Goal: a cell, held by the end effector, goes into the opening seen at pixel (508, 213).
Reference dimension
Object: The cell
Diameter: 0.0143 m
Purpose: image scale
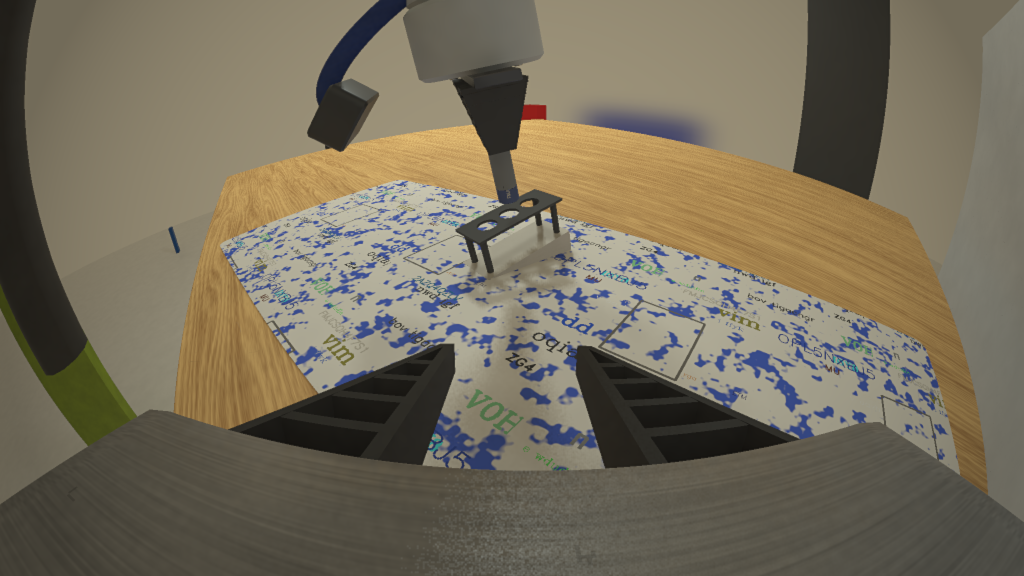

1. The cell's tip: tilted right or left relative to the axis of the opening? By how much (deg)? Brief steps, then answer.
Tip at [509, 199]
30 mm back along its center line: [500, 158]
If it were straight, that would be at [500, 158]
The difference has a component of 0.0 px right
At about 1.56 px/mm, that's 0.0 / 1.56 = 0.0 mm
Its tail end leans asin(0.0 / 30) = 0° that way
Answer: 0 degrees
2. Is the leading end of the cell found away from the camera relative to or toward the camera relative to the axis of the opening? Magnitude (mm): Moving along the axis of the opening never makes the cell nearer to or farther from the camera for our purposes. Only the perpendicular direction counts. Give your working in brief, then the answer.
Tip at [509, 199], opening at [508, 213]
Gap along the axis ≈ 14.4 mm
Pushed straight in, it lands at [513, 218]
Its miss has a component of 5.5 px toward the camera
Scale that way ≈ 0.63 px/mm
Offset = 5.5 / 0.63 = 8.7 mm
Answer: Toward, 8.7 mm
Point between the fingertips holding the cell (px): [499, 147]
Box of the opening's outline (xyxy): [498, 208, 519, 218]
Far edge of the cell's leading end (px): [508, 195]
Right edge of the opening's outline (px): [519, 211]
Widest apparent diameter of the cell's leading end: 21 px
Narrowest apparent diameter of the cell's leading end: 9 px
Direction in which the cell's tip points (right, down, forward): [0.18, 0.77, 0.61]
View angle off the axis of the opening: 64 degrees
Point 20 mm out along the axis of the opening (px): [503, 188]
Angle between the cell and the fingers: 0 degrees
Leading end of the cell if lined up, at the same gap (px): [505, 195]
